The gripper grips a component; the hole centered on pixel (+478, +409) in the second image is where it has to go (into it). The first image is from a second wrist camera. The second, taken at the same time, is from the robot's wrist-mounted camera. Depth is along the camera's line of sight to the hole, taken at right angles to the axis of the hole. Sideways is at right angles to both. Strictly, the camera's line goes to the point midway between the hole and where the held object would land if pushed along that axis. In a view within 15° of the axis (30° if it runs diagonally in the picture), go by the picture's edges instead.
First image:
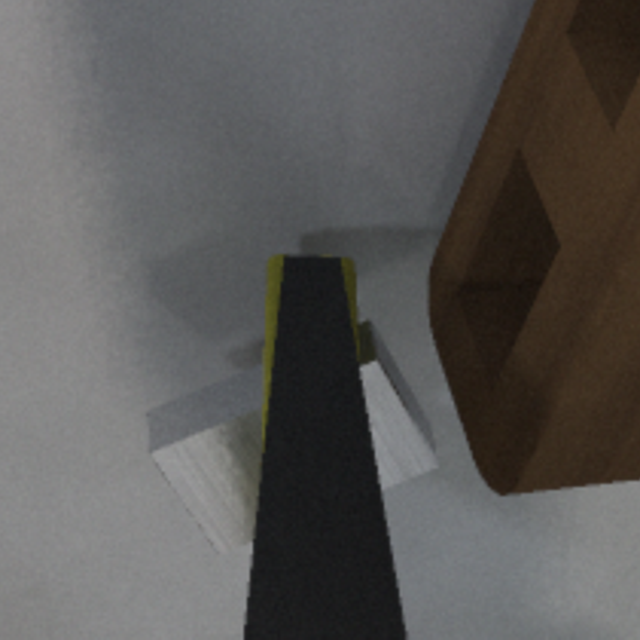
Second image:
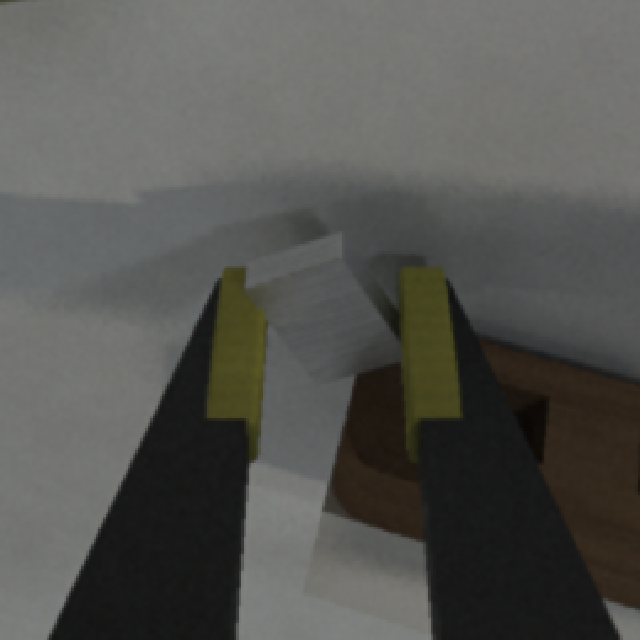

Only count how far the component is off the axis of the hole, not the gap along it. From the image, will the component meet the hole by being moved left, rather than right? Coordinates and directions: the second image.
No
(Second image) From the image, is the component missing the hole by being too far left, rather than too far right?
Yes
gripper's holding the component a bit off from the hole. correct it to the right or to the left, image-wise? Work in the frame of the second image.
to the right
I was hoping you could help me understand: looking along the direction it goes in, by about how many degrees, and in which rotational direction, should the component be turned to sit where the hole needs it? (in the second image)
14° clockwise
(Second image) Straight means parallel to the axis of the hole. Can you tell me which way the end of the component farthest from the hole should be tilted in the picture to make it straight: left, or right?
Right
